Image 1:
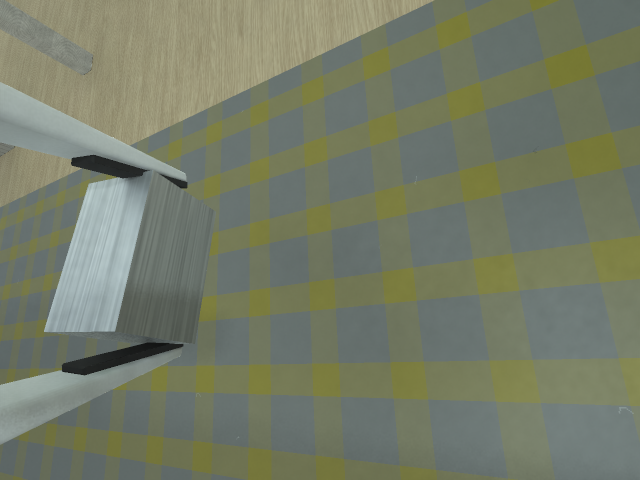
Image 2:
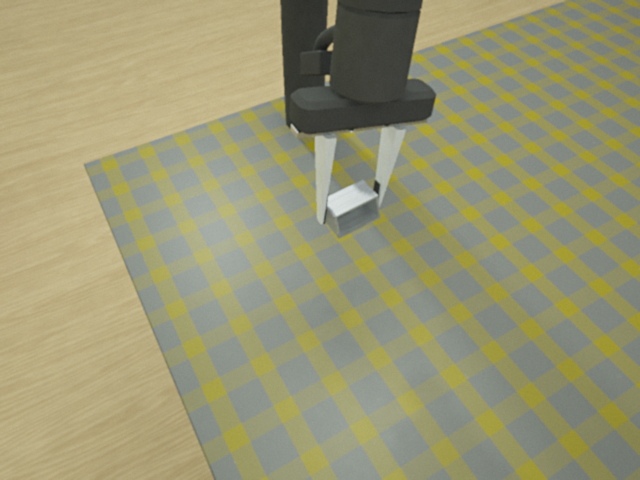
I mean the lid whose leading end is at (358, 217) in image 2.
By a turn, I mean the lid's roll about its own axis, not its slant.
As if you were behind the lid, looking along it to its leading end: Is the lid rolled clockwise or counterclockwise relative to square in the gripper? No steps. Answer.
clockwise
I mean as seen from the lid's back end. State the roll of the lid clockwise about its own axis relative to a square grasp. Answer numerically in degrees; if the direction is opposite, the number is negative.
16.8
